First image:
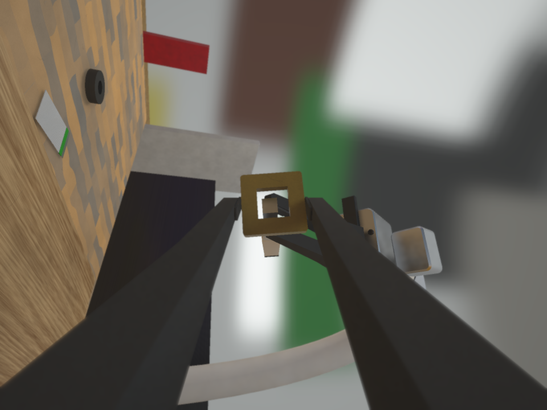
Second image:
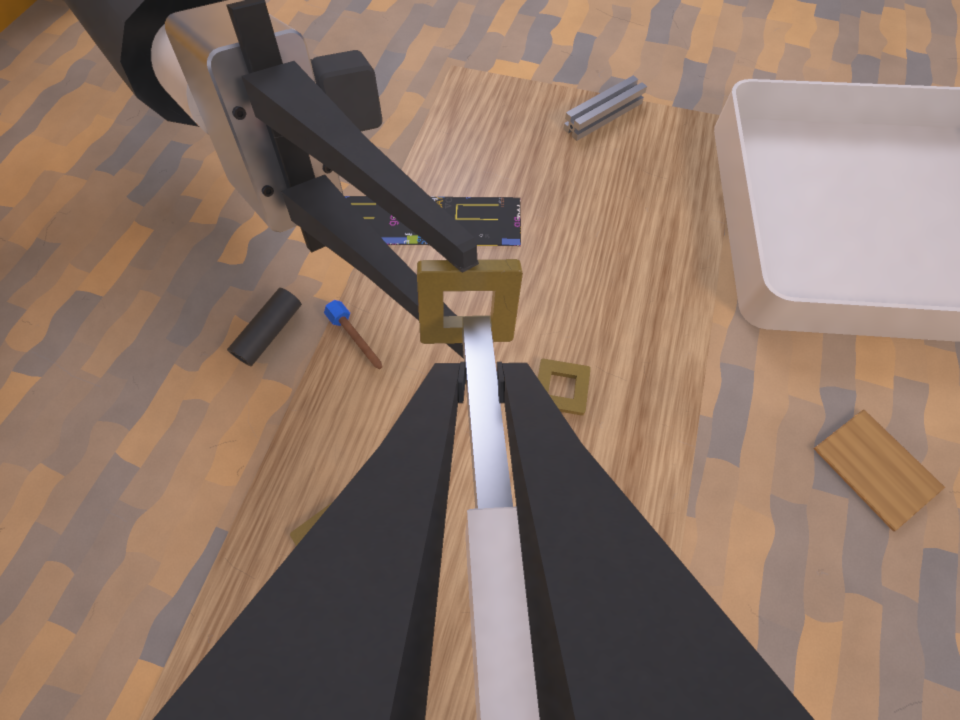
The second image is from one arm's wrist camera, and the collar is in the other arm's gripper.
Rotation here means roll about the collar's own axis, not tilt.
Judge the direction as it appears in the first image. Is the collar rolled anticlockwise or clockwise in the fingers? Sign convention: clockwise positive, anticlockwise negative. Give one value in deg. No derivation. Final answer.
-4
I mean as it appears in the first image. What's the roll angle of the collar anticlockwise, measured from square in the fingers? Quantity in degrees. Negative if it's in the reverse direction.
+4
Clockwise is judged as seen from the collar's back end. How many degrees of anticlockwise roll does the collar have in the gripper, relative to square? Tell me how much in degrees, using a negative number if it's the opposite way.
+4
